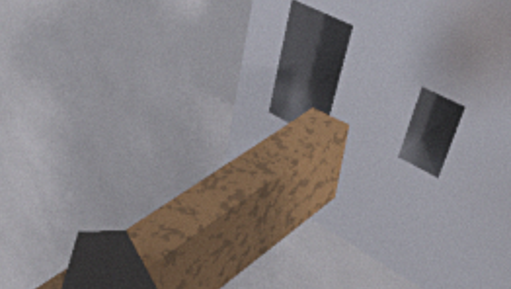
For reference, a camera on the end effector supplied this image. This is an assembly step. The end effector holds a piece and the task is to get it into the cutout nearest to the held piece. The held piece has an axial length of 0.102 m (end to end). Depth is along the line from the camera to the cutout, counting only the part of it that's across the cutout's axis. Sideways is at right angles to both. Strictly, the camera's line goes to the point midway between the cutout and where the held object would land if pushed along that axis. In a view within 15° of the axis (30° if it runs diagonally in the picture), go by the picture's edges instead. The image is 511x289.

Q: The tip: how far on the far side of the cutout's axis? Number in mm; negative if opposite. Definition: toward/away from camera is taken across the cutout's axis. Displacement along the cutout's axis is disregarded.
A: 2.4

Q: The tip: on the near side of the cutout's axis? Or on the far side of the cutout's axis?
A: far side

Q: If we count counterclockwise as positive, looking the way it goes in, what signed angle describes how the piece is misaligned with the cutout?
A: 4°

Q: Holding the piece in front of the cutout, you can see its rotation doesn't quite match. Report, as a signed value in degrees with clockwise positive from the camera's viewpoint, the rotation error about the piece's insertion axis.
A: -4 degrees
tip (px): [324, 153]
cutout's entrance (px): [430, 133]
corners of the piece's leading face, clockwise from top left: [312, 107], [349, 124], [335, 197], [300, 179]
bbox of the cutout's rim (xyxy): [398, 86, 465, 178]
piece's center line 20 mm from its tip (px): [257, 201]
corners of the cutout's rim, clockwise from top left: [421, 86], [465, 106], [438, 178], [398, 157]
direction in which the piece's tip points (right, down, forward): [0.74, -0.36, 0.57]
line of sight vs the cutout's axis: 37 degrees
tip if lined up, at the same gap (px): [364, 185]
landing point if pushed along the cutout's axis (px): [391, 104]
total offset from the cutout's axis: 9.1 mm
